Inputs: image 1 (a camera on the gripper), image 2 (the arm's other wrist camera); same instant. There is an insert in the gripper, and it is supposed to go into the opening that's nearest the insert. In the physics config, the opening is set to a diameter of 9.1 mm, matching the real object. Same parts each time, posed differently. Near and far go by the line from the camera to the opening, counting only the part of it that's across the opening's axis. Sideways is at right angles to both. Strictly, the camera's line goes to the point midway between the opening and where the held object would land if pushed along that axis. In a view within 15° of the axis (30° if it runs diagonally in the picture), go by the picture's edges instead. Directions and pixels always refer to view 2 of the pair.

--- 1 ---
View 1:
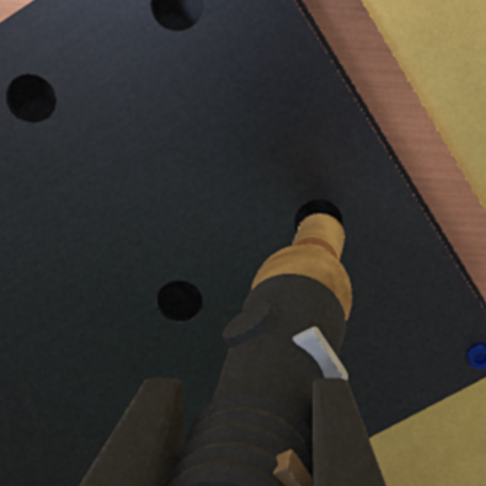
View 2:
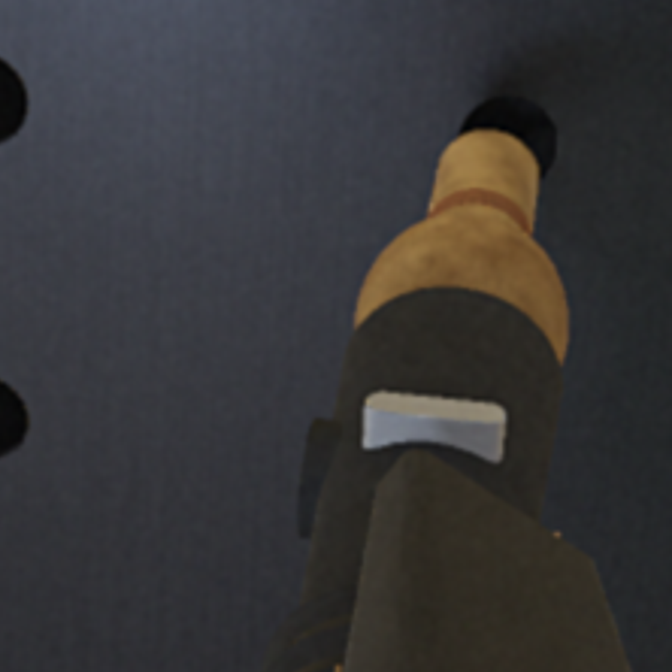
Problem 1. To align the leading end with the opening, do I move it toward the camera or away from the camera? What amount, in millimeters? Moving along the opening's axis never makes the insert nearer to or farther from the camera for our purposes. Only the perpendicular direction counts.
away, 2 mm
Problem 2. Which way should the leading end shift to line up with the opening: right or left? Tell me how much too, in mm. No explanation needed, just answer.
right, 2 mm
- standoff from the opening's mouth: 11 mm

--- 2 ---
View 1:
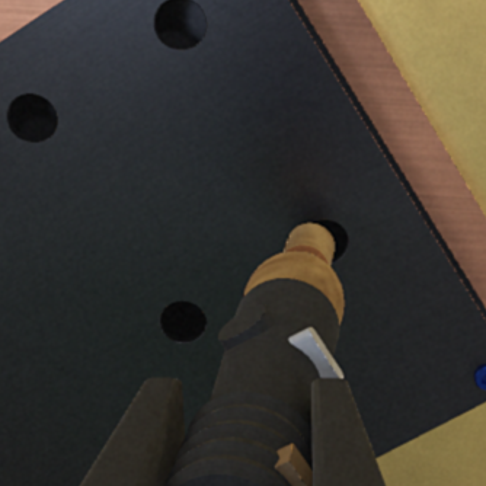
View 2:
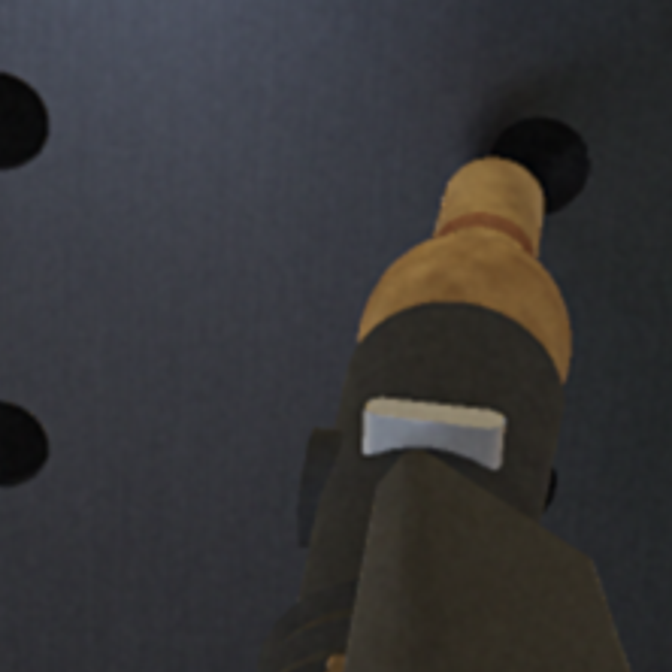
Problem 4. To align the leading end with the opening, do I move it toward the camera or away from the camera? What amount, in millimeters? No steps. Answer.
0 mm
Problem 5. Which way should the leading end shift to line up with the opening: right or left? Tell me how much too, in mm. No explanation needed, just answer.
right, 4 mm
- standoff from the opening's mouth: 7 mm

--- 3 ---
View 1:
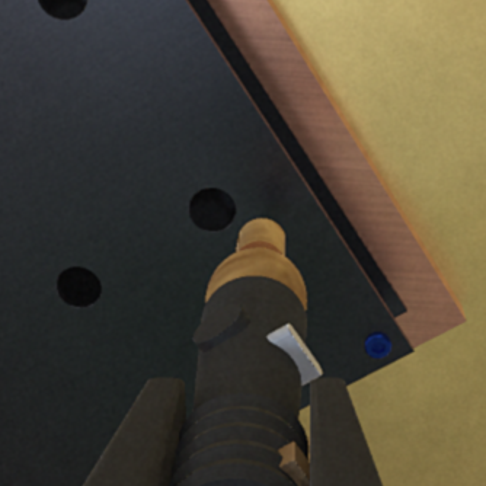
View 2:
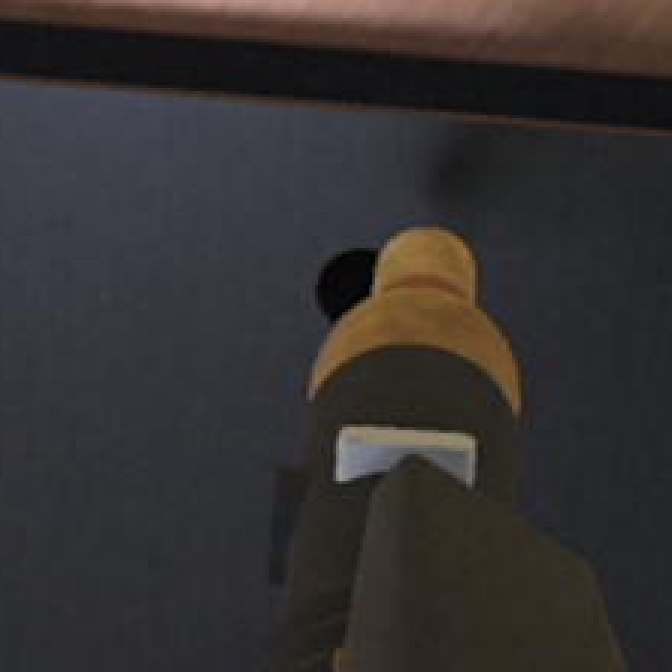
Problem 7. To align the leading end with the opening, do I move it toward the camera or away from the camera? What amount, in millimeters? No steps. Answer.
away, 9 mm
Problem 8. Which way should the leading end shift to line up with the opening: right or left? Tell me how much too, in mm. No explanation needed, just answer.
left, 5 mm
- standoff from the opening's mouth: 12 mm

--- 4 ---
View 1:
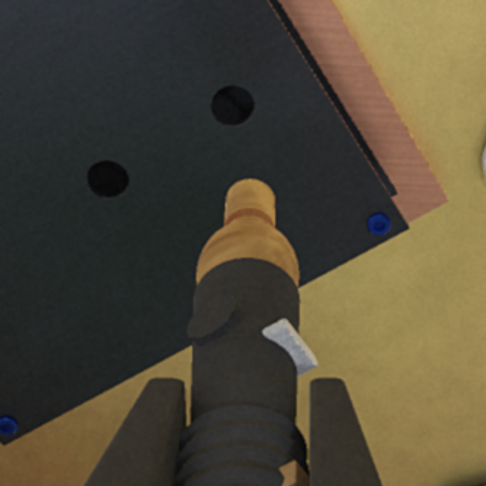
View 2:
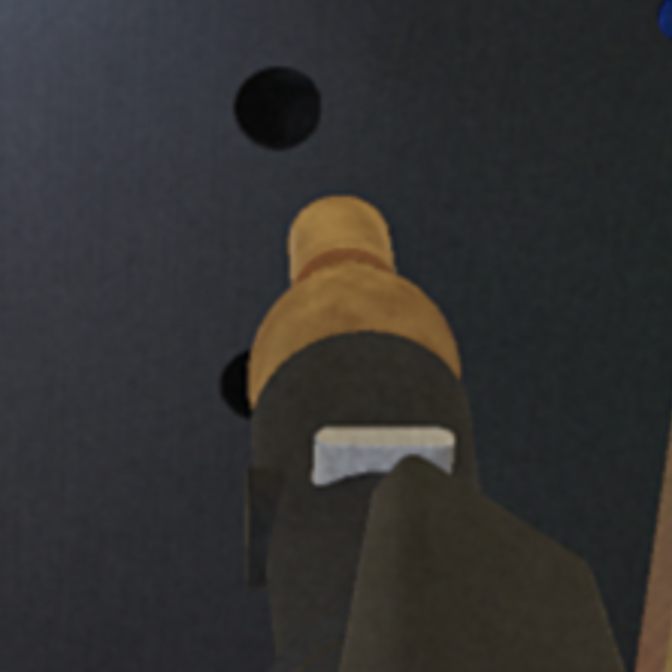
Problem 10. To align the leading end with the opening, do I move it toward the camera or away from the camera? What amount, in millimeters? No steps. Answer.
away, 1 mm
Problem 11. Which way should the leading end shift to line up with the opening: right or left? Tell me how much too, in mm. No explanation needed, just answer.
left, 4 mm
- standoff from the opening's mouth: 37 mm

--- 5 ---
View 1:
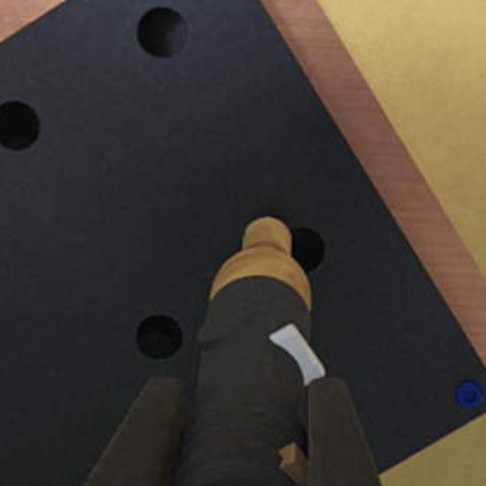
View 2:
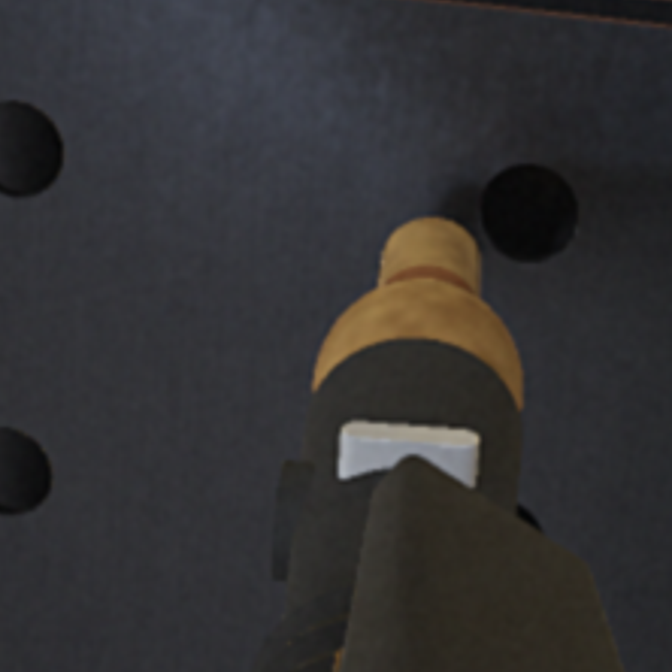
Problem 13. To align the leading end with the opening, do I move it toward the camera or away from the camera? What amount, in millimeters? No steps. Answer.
toward, 5 mm
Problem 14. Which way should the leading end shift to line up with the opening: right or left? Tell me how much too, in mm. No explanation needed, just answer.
right, 5 mm
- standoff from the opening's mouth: 8 mm
